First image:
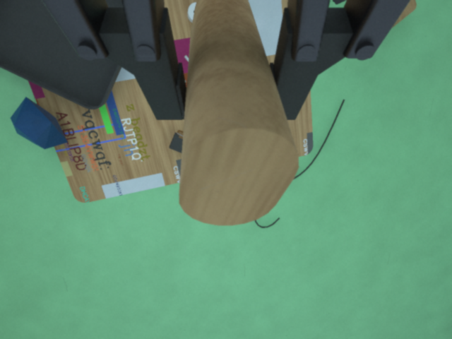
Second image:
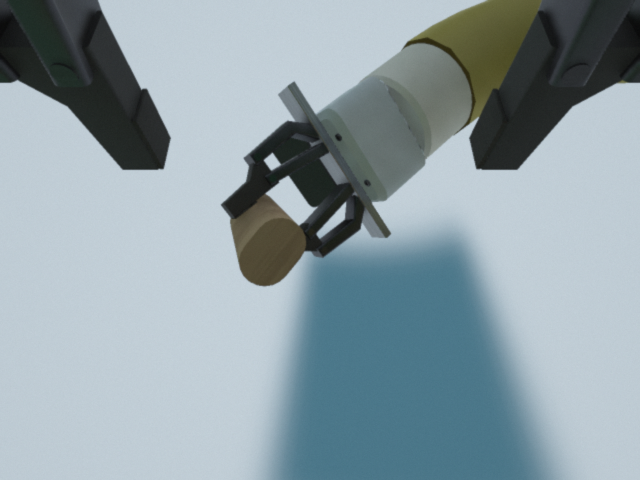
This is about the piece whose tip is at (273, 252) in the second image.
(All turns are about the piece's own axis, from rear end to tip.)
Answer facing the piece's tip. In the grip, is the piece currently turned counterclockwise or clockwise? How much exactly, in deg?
Counterclockwise, 15.1 deg
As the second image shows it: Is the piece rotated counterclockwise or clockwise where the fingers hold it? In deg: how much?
Counterclockwise, 15.1 deg
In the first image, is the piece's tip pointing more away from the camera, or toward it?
Away
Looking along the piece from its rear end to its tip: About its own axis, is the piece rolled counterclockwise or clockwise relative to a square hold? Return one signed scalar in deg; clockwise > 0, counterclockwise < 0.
+15.1
